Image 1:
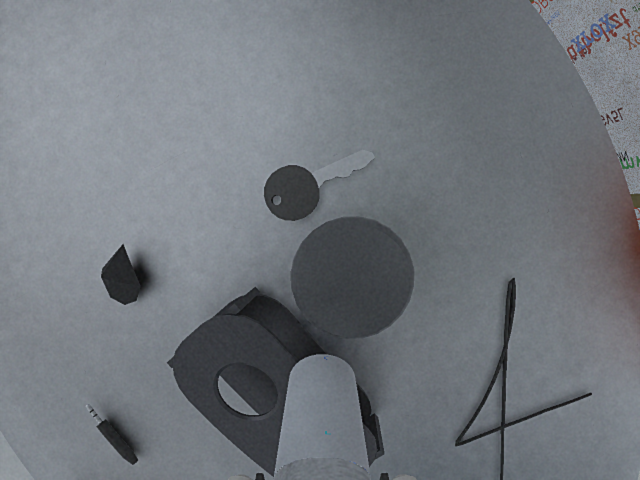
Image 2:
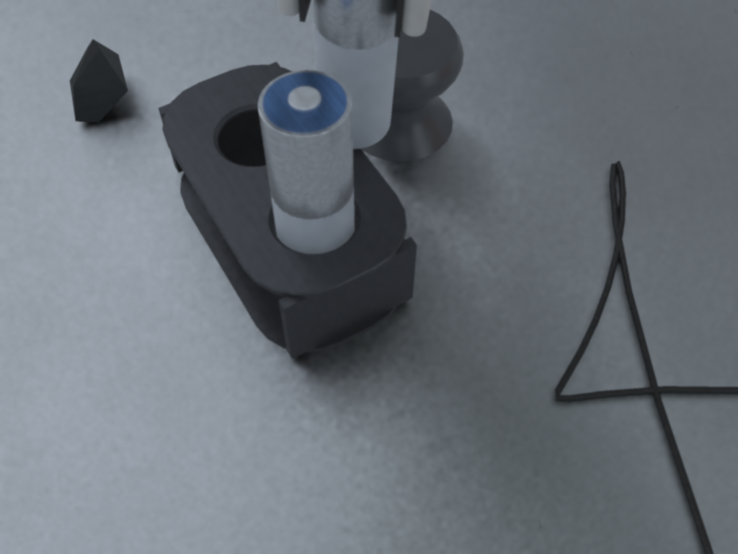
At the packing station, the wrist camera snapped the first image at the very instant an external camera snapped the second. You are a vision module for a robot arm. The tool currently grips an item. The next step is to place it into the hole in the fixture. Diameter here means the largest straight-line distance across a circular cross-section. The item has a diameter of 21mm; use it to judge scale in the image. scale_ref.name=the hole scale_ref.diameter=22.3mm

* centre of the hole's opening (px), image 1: [245, 393]
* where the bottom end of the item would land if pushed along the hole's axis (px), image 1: [322, 377]
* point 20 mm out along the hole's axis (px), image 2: [248, 81]
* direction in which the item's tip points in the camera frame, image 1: [0.01, -0.19, 0.98]
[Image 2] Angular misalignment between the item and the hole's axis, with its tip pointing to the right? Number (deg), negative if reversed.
-1
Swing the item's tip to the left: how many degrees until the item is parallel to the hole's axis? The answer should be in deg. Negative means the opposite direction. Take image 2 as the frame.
-1
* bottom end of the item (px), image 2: [353, 119]
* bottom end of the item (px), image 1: [322, 380]
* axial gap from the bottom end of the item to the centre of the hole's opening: 2.3 mm
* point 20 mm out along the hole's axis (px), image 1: [227, 426]
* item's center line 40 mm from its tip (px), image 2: [356, 17]
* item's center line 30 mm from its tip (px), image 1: [322, 450]
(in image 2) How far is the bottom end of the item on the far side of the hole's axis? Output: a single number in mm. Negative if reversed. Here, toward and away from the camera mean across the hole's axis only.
0.9
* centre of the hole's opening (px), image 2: [256, 134]
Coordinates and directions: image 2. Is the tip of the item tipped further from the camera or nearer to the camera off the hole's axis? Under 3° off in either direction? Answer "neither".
further
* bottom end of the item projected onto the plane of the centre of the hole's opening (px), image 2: [353, 124]
